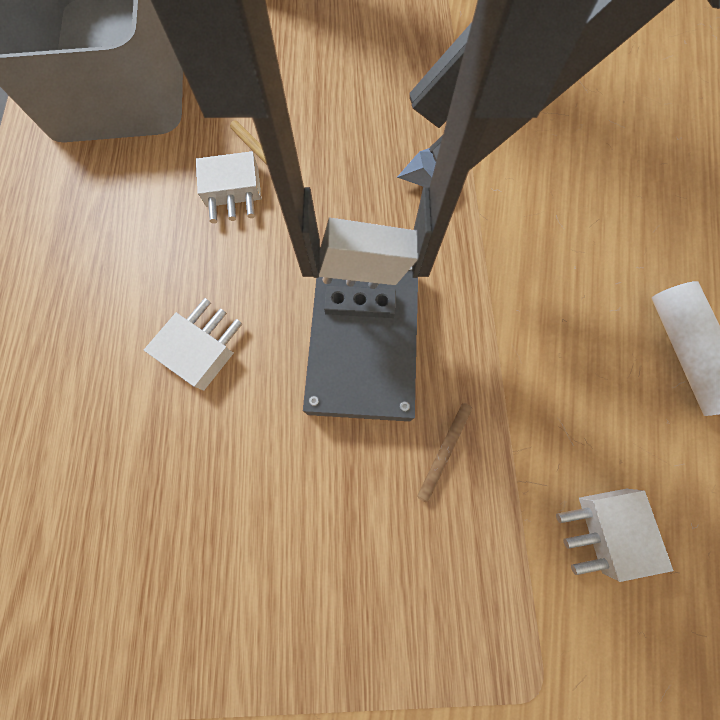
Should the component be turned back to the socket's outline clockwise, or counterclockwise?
clockwise
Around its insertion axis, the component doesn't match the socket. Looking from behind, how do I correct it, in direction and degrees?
Clockwise by 4°
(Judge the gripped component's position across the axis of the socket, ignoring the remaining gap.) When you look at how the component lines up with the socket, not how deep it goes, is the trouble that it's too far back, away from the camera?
Yes
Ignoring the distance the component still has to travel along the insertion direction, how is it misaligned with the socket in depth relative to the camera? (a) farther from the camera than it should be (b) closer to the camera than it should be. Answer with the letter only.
a
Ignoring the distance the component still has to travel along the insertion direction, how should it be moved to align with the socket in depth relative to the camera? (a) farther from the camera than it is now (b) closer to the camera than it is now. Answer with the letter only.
b
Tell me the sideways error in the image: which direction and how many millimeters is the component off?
Left, 5 mm
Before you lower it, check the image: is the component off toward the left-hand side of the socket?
Yes
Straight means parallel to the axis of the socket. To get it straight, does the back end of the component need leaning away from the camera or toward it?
Away from the camera
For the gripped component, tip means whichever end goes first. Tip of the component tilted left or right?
Left
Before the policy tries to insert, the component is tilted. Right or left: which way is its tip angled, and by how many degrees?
Left, 14 degrees
